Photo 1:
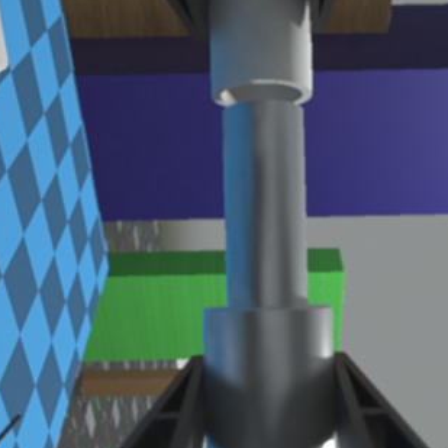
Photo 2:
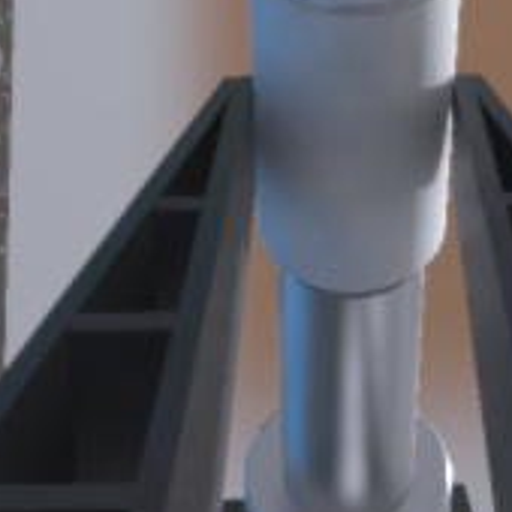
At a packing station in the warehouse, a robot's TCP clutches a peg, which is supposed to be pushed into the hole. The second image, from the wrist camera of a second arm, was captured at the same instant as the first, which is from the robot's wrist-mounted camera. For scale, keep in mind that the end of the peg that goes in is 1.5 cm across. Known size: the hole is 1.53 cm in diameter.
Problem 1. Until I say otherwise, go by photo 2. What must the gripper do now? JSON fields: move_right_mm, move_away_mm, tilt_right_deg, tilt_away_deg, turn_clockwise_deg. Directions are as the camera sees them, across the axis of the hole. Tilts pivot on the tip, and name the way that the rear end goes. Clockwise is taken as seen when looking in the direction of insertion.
{"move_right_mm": -0.1, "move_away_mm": 0.0, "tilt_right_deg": 0, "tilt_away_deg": 0, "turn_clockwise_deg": 0}
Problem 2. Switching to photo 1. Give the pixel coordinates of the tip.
(262, 111)
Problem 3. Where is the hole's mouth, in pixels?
(261, 96)
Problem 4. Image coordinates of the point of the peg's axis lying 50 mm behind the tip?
(269, 380)
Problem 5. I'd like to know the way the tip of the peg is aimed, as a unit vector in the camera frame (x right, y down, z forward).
[-0.02, -1.00, 0.03]
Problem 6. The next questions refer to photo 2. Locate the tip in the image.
(351, 241)
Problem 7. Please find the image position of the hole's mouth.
(351, 219)
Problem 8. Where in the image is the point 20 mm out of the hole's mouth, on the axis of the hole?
(349, 356)
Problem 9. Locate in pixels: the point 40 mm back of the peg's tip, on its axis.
(347, 491)
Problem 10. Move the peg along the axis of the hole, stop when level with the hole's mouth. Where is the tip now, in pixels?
(351, 220)
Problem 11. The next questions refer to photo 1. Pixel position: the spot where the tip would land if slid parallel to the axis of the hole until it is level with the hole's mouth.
(262, 95)
